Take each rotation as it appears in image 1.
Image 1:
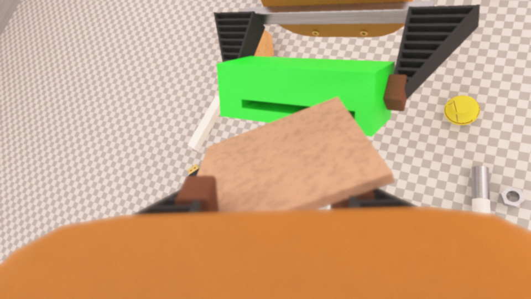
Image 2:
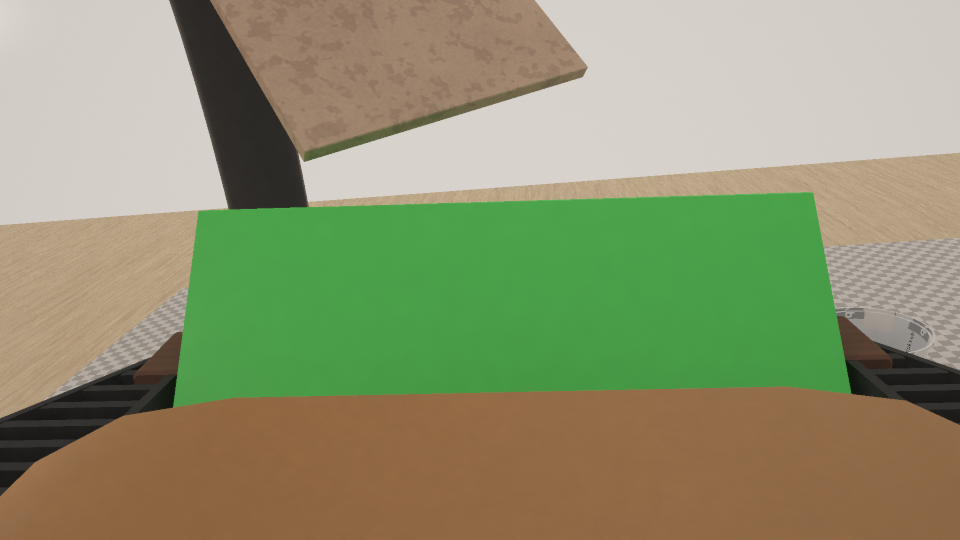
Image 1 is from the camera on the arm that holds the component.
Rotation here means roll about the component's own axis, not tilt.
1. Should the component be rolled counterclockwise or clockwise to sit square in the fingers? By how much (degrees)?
Clockwise, 20°
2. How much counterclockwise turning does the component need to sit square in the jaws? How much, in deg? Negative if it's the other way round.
-20
